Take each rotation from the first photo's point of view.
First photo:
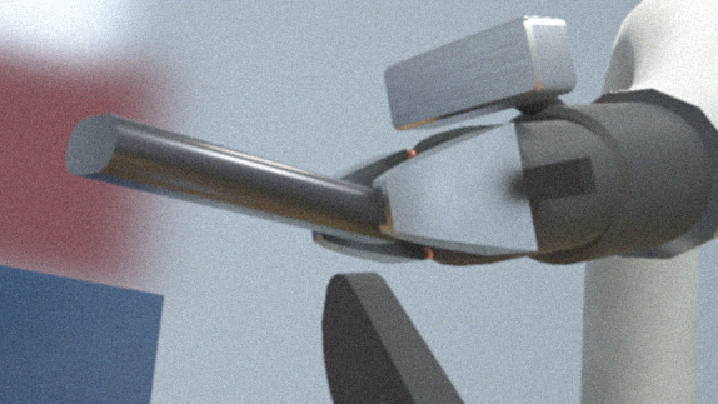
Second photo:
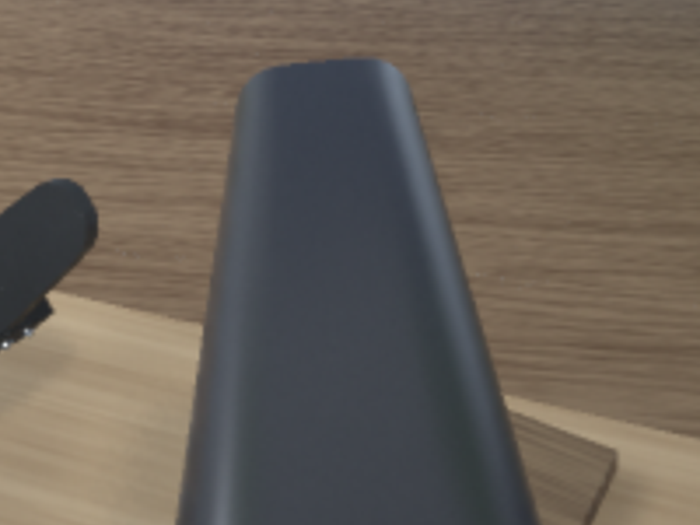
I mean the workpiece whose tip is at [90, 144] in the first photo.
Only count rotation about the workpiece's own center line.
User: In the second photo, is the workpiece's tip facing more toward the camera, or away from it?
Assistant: away
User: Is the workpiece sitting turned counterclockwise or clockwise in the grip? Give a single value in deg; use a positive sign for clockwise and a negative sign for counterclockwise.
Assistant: 4
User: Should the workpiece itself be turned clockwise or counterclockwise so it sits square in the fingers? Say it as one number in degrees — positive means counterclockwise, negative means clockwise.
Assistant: 4
